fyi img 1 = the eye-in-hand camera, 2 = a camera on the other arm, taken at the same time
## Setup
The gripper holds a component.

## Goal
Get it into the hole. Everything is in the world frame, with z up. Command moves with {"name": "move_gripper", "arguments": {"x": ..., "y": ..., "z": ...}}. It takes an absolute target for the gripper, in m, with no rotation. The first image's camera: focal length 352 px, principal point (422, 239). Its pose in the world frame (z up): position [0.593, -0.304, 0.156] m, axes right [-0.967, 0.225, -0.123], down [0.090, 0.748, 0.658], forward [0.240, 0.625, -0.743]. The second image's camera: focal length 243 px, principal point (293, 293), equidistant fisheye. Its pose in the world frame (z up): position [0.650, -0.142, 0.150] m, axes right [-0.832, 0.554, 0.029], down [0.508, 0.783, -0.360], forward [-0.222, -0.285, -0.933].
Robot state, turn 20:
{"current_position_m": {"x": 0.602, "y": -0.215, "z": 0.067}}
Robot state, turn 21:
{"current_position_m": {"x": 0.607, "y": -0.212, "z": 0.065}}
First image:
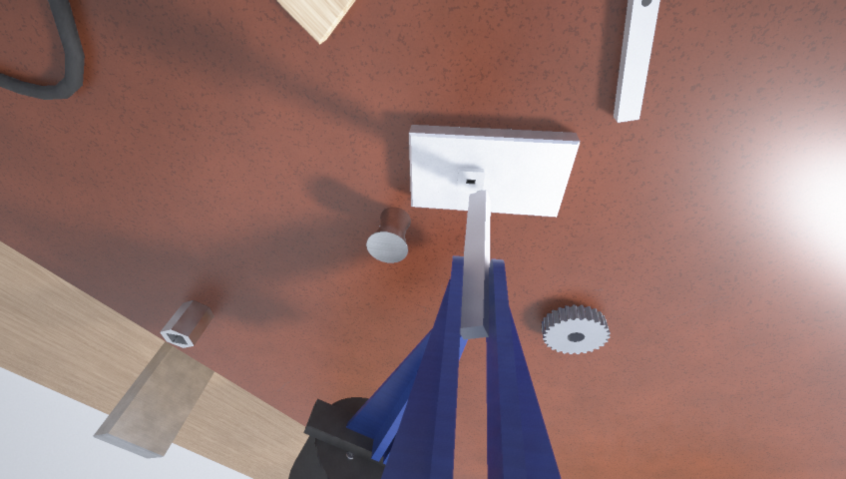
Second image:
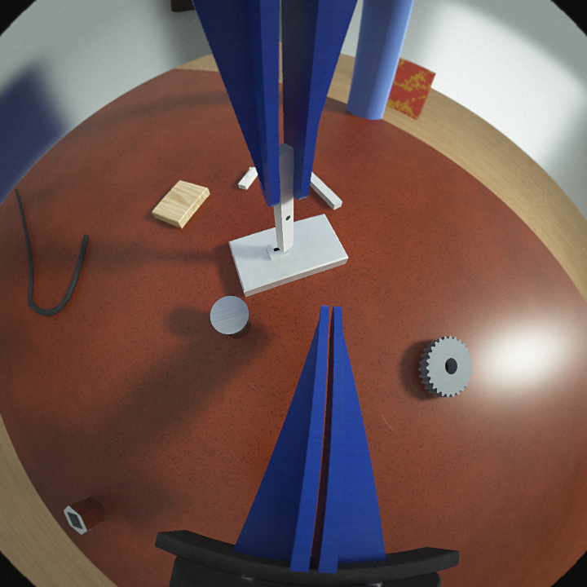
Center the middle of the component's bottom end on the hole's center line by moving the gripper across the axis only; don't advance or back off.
{"name": "move_gripper", "arguments": {"x": 0.611, "y": -0.217, "z": 0.065}}
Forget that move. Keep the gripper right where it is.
{"name": "move_gripper", "arguments": {"x": 0.607, "y": -0.212, "z": 0.065}}
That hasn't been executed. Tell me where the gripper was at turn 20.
{"x": 0.602, "y": -0.215, "z": 0.067}
